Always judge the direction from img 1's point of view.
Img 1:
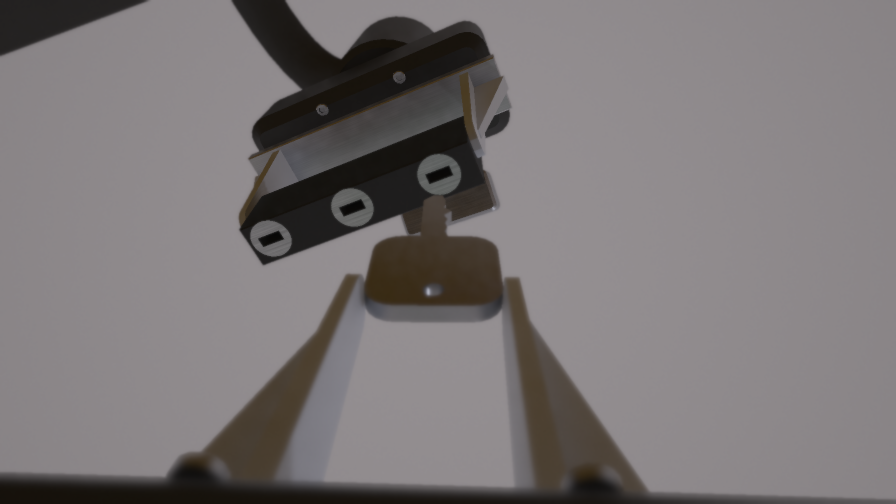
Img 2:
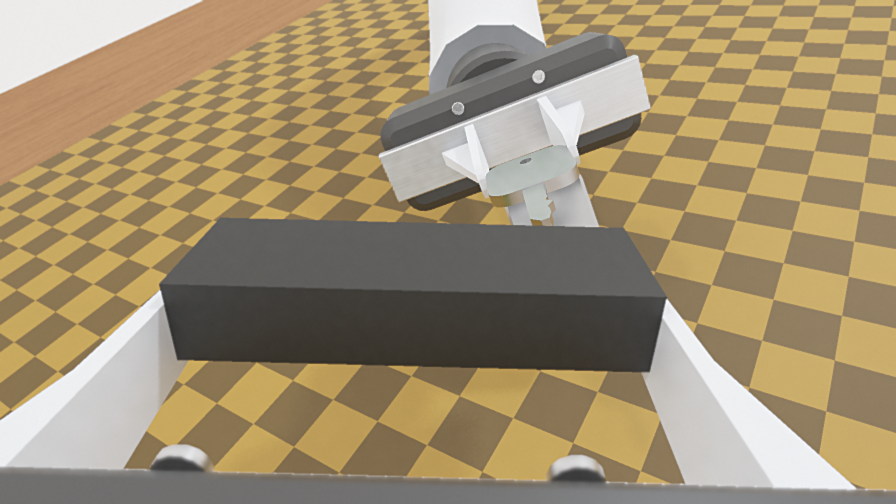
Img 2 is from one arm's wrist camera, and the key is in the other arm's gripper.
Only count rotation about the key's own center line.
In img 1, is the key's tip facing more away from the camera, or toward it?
Away
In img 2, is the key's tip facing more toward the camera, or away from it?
Toward
